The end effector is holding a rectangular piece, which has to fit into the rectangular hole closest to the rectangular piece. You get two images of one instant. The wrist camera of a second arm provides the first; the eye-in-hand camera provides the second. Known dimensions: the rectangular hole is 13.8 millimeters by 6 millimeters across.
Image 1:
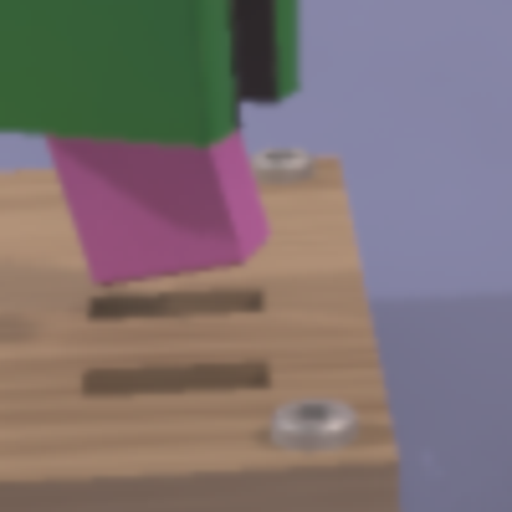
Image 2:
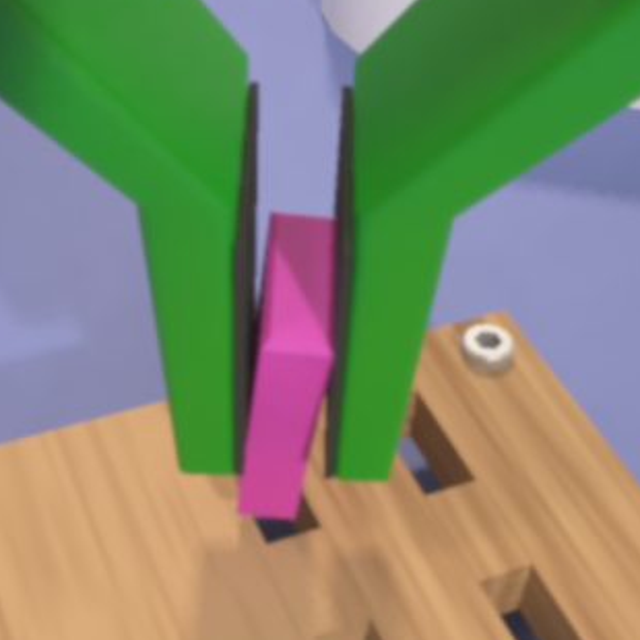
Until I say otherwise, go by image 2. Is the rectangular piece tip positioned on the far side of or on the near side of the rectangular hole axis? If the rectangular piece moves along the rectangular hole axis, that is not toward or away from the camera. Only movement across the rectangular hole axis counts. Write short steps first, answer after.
Image 2: lower end at (268, 458), rectangular hole at (268, 485)
Image 1: lower end at (184, 265), rectangular hole at (176, 304)
Let g be the gap along the axis, d the offset away from image 2's camera, and s the offset to the right in image 2
s ≈ 0.0 mm
In image 2 it looks 2.8 mm out along the axis: 0.64 g + 0.77 d = 2.8
In image 1 it looks 3.0 mm out along the axis: 0.95 g - 0.13 d - 0.29 s = 3.0
Solving: g = 3.3 mm, d = 0.9 mm
=> far side
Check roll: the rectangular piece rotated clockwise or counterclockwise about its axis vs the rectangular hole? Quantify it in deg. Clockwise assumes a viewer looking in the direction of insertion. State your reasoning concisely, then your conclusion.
Across its lower end, its midline runs from (246, 456) to (290, 460)
Matched to the rectangular hole, that would run from (248, 464) to (289, 452)
So it's rolled about 24° clockwise
=> 24° clockwise
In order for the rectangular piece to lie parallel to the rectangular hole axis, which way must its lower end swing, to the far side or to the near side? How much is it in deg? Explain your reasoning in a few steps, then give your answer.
If it were straight, the rectangular piece would be seen about 41° from end-on
It's seen about 28° from end-on
Its upper end leans 41 - 28 = 13° to the near side, so its lower end points to the far side
=> 13° to the near side
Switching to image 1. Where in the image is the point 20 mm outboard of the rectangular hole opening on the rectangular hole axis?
(161, 56)
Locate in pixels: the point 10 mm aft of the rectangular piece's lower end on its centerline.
(146, 146)
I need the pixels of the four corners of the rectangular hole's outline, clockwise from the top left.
(89, 296), (262, 288), (264, 311), (87, 320)
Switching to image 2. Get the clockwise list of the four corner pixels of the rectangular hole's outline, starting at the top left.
(217, 446), (270, 431), (321, 527), (266, 544)
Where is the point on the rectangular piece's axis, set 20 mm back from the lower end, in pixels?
(288, 349)
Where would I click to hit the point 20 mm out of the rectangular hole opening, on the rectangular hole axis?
(272, 342)
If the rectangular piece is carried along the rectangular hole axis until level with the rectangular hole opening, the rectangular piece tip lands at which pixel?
(268, 479)
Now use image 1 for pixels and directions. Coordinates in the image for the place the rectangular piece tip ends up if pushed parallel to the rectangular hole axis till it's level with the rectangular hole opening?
(186, 304)
